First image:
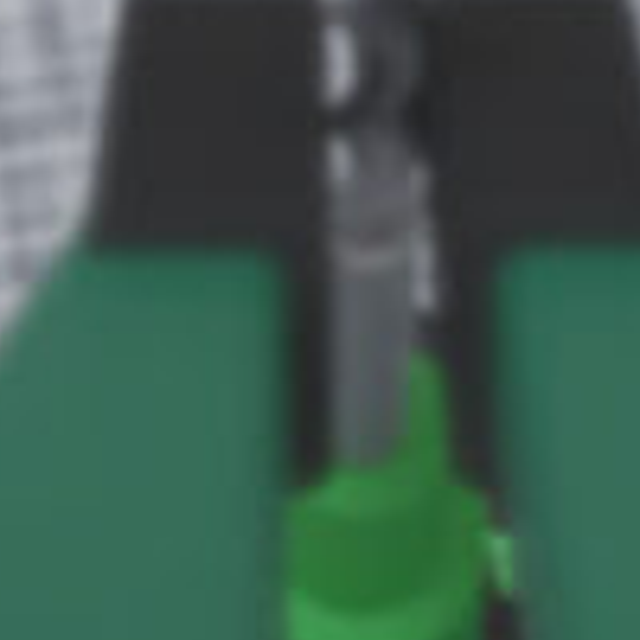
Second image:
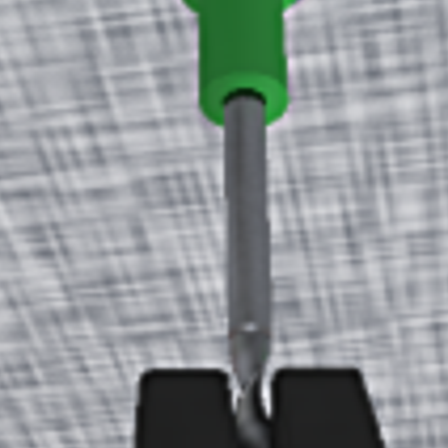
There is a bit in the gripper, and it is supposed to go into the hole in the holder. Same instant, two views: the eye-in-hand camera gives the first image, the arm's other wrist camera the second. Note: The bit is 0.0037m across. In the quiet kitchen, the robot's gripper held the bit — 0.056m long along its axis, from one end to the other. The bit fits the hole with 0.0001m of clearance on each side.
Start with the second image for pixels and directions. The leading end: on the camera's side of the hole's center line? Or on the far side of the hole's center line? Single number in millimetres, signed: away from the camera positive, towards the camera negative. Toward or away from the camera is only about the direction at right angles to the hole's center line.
-0.5
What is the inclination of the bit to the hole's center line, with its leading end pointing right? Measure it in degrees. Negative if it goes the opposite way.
0
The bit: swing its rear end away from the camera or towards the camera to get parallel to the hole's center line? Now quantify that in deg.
1 degree away
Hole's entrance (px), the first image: [360, 424]
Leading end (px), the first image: [360, 427]
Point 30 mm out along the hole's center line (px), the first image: [364, 151]
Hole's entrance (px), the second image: [244, 102]
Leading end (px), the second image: [244, 108]
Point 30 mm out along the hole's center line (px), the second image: [254, 384]
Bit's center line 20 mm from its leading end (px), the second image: [249, 288]
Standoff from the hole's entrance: 1.1 mm
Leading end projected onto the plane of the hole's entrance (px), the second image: [244, 98]
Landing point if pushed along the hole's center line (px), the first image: [360, 436]
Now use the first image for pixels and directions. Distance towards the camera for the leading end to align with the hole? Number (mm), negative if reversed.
-0.5
